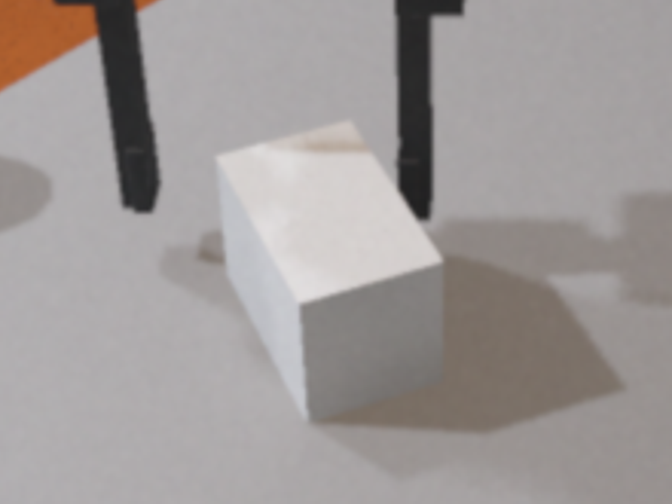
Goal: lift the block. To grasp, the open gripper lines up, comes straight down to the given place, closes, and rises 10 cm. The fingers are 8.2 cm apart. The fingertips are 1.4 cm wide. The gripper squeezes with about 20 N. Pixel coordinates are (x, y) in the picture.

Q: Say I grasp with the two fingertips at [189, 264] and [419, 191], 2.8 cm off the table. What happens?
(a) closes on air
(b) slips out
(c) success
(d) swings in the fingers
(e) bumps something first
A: c
